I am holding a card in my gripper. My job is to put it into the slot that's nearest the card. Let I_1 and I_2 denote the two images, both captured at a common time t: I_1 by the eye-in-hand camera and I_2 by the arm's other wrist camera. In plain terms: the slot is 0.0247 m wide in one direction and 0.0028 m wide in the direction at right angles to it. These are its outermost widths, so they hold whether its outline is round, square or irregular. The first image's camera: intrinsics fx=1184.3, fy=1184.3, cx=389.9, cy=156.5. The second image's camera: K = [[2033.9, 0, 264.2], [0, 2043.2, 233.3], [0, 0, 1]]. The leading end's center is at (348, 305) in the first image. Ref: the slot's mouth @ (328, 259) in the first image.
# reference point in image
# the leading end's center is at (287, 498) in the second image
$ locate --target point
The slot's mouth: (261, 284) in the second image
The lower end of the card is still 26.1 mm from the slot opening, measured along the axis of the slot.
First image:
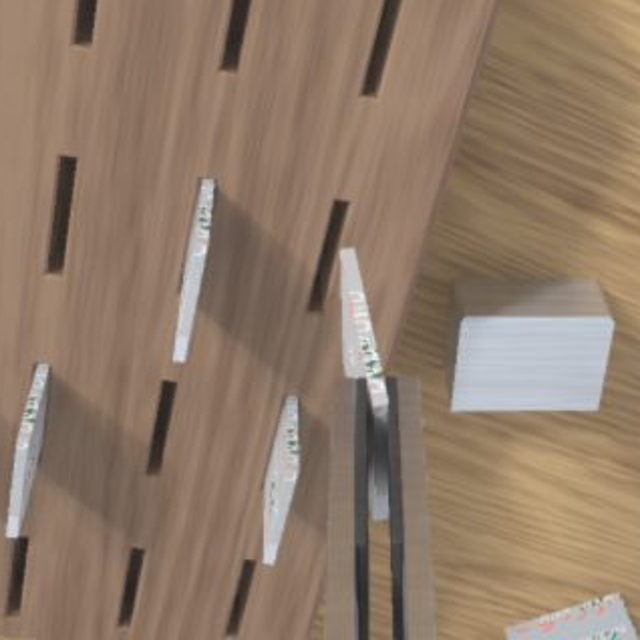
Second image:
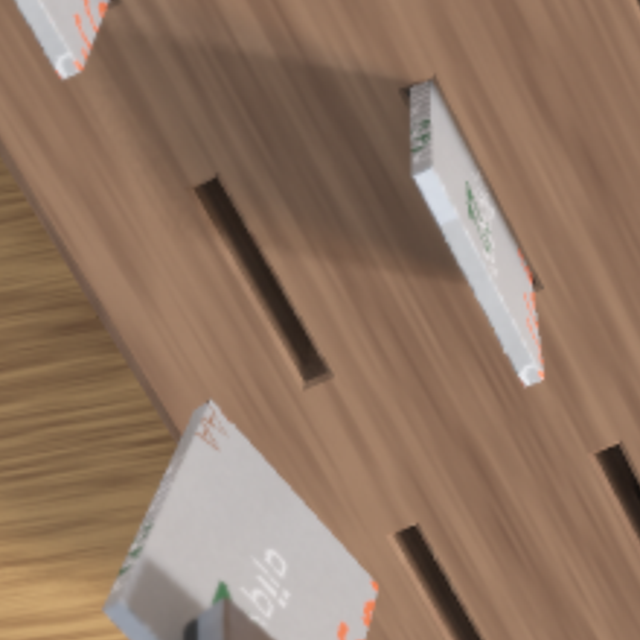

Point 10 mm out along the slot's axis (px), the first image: (330, 292)
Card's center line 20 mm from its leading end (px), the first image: (367, 399)
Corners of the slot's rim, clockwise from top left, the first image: (334, 201), (350, 203), (321, 314), (307, 312)
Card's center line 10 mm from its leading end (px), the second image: (266, 558)
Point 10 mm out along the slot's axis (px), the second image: (255, 331)
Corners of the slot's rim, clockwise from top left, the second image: (192, 190), (216, 179), (328, 374), (304, 385)
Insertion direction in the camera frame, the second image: [0.06, -0.43, 0.90]
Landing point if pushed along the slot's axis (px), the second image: (300, 359)
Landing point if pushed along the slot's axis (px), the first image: (341, 216)
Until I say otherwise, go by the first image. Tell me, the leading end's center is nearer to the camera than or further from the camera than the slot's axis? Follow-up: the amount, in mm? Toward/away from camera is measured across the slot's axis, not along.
9 mm nearer
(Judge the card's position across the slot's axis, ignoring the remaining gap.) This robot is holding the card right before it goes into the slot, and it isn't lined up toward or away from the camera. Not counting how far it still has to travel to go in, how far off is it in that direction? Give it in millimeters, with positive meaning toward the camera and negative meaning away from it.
+9 mm
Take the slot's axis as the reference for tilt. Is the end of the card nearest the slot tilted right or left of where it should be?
left
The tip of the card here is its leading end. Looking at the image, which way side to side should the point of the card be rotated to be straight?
Right
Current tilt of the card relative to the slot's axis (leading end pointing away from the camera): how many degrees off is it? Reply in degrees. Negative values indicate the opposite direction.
-6
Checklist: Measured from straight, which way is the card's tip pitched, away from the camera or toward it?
The tip is pitched 6° toward the camera.
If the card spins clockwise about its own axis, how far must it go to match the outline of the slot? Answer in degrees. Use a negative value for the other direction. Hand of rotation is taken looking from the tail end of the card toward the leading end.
14
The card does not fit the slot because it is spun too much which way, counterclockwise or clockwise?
counterclockwise
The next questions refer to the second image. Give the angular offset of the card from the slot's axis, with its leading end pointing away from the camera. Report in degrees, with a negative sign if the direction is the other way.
0
